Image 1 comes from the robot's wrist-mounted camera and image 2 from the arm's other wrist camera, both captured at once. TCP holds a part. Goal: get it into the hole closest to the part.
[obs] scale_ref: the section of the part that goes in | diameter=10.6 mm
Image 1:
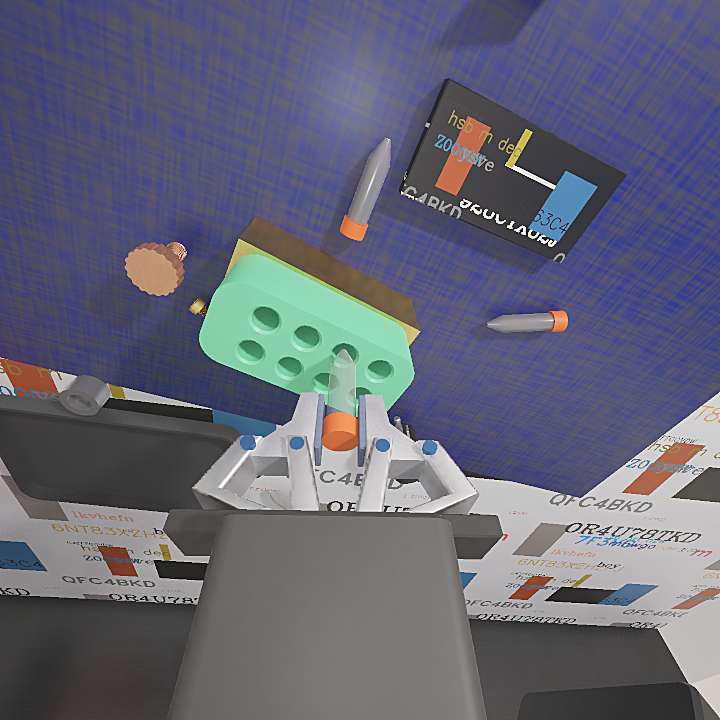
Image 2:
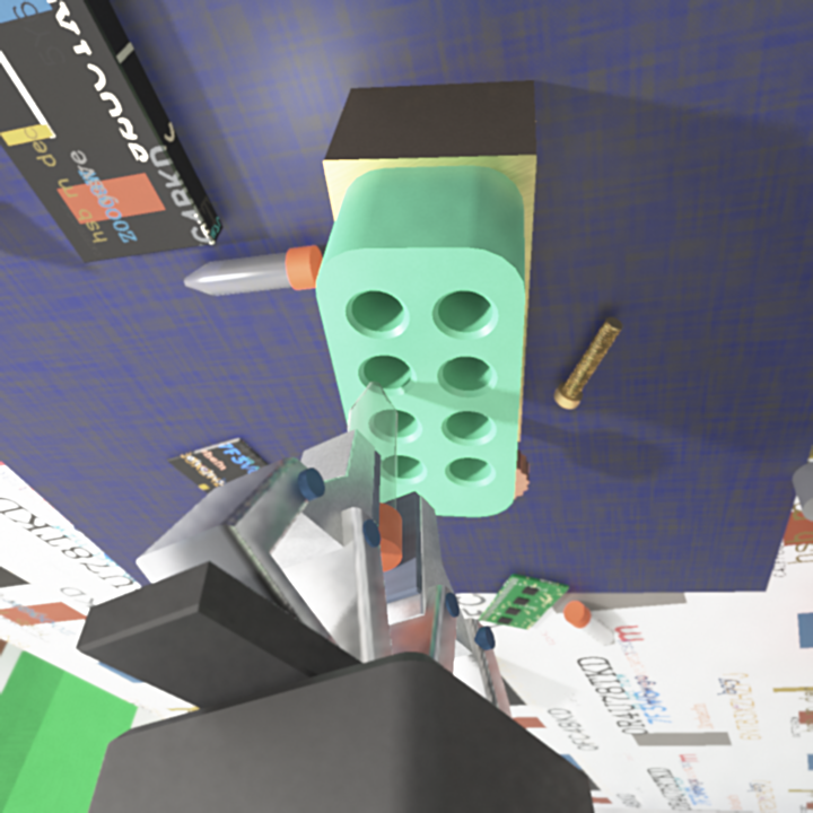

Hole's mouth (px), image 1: (343, 355)
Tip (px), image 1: (343, 351)
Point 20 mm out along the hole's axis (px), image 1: (342, 385)
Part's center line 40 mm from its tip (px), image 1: (340, 428)
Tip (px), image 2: (374, 385)
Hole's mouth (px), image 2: (387, 376)
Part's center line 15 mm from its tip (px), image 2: (372, 433)
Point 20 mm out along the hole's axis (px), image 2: (374, 444)
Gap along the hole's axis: 1.3 mm
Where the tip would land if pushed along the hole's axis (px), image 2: (375, 381)
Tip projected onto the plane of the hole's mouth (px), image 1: (343, 349)
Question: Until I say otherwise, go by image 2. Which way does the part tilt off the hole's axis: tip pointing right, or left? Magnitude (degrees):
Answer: Left, 5.8°
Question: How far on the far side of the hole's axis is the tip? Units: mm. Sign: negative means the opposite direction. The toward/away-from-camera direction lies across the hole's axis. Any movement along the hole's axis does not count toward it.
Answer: +2.5
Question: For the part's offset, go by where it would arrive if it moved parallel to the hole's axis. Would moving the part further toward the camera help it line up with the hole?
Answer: Yes
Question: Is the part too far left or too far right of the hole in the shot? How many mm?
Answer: Left, 2.4 mm
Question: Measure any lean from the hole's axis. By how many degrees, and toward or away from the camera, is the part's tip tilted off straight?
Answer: 5.1 degrees, away from the camera.
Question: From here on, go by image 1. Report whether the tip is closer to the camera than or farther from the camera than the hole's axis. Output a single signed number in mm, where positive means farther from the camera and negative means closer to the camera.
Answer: -3.4
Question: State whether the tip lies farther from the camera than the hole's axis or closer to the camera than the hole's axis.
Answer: Closer
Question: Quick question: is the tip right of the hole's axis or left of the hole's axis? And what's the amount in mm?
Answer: Left, 0.3 mm
